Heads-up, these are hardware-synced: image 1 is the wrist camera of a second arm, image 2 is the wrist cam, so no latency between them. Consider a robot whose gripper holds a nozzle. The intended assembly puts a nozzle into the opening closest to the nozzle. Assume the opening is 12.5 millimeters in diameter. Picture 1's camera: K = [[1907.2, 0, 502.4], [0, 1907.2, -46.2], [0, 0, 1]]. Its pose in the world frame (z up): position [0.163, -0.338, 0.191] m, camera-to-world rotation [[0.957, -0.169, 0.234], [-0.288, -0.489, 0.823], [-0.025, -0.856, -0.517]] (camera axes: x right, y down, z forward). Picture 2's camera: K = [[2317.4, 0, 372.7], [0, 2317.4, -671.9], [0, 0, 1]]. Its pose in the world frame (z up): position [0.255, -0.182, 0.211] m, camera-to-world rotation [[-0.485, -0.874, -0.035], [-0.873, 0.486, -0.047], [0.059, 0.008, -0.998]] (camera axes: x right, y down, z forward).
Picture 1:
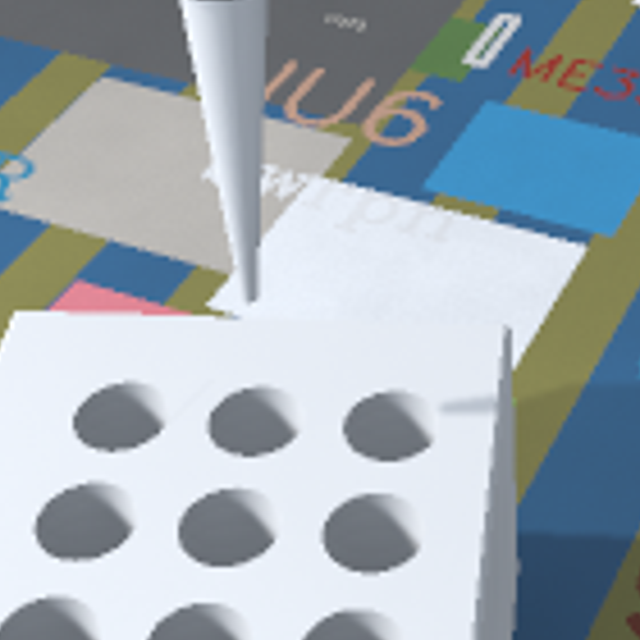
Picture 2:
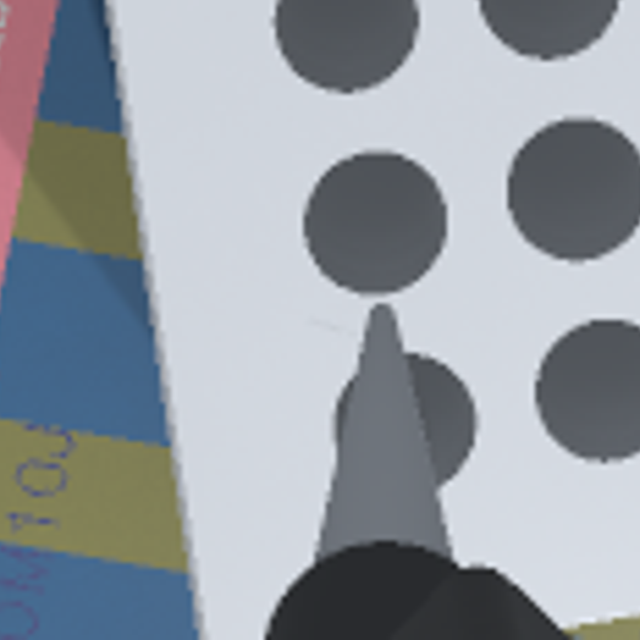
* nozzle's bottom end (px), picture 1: (249, 298)
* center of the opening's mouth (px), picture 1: (255, 420)
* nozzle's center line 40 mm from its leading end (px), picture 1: (226, 20)
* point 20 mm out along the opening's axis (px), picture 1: (241, 303)
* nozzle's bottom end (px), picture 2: (382, 315)
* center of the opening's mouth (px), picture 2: (375, 223)
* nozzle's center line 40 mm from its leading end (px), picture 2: (384, 597)
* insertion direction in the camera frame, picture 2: [-0.06, -0.01, 1.00]
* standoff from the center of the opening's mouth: 20.4 mm
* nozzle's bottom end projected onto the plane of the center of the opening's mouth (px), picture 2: (367, 213)
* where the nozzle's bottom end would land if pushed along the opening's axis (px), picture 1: (264, 417)
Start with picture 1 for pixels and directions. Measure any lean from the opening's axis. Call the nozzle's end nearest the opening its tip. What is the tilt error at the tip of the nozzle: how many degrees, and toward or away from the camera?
3° toward the camera
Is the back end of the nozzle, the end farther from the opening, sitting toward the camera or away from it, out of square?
Away from it
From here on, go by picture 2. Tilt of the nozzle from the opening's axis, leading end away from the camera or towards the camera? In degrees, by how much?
away, 1°
